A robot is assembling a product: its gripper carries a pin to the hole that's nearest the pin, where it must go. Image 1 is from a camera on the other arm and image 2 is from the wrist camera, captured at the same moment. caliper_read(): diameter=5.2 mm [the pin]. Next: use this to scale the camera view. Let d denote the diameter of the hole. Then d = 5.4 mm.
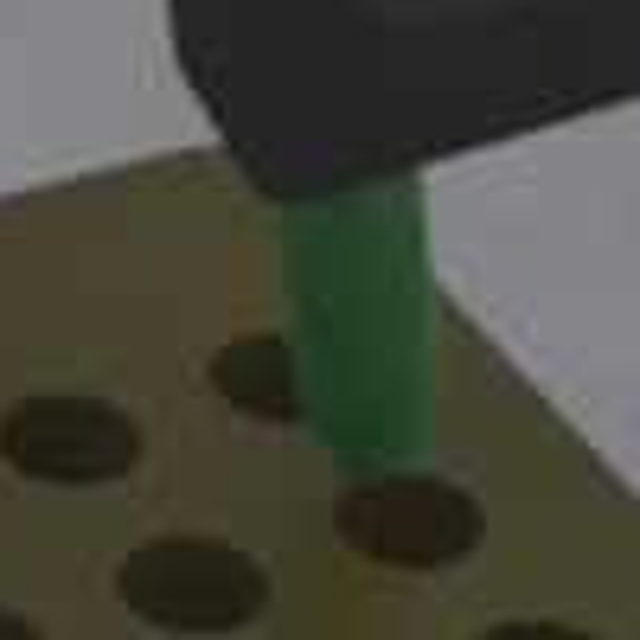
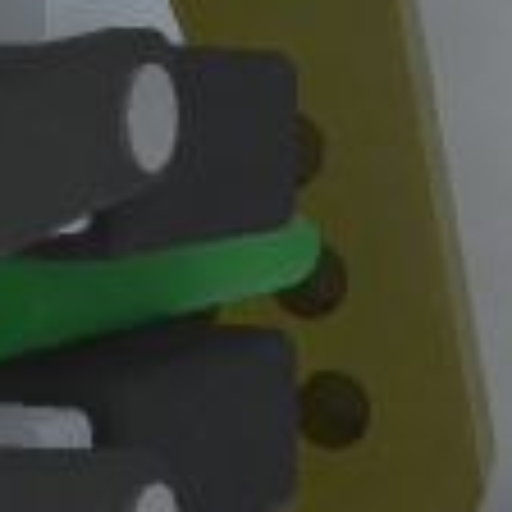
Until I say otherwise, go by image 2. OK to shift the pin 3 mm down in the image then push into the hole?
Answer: Not yet. Swing the pin's back end 12° right, pivoting on its tip. Then make that move, and guide it straight in.
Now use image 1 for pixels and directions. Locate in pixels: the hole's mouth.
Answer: (408,520)
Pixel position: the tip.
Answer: (374,448)
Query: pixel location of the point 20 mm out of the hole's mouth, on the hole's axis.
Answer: (480,51)
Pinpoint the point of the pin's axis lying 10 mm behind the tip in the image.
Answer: (352,233)
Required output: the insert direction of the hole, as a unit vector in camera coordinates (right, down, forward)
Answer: [-0.09, 0.74, 0.67]
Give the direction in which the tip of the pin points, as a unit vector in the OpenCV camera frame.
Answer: [0.10, 0.69, 0.71]
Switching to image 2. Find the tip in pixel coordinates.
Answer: (298,243)
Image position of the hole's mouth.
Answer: (308,279)
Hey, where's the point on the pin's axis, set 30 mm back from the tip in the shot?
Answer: (78,287)
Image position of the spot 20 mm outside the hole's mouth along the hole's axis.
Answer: (247,314)
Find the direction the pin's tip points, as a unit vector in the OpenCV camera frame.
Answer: [0.35, 0.00, 0.94]
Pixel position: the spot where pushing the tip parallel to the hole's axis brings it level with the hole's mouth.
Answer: (302,242)
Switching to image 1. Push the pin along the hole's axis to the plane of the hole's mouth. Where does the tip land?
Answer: (370,478)
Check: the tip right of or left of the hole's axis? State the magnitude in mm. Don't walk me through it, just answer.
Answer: Left, 2 mm
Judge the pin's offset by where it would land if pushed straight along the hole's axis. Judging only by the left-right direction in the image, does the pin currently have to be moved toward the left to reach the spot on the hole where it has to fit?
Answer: No
